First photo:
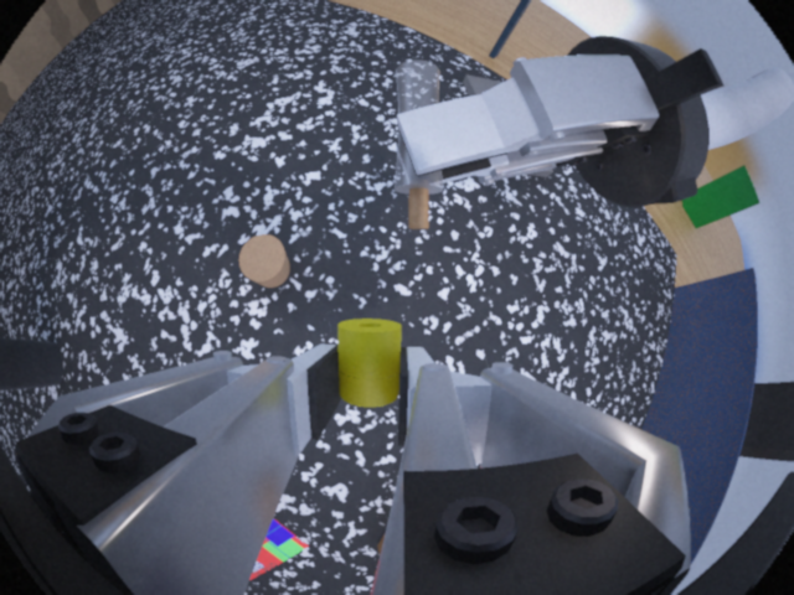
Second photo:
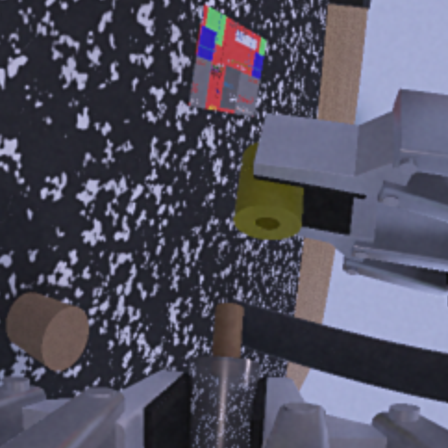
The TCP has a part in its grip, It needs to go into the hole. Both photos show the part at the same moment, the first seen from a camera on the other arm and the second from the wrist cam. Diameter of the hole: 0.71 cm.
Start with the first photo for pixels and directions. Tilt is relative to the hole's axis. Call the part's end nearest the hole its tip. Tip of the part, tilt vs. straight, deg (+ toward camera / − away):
-2°
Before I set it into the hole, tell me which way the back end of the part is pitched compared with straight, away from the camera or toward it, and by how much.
Toward the camera by 2°
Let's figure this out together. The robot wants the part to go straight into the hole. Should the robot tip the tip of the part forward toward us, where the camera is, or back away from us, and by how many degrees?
Forward toward us, 2 degrees.
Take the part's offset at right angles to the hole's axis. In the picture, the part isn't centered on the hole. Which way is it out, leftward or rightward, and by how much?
Rightward, 14.9 mm
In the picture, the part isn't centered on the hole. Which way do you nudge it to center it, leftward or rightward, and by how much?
Leftward, 14.9 mm
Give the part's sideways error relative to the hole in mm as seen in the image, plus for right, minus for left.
+14.9 mm
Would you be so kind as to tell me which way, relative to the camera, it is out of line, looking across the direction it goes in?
Away from the camera
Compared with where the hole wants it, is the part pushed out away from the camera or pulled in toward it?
Pushed out
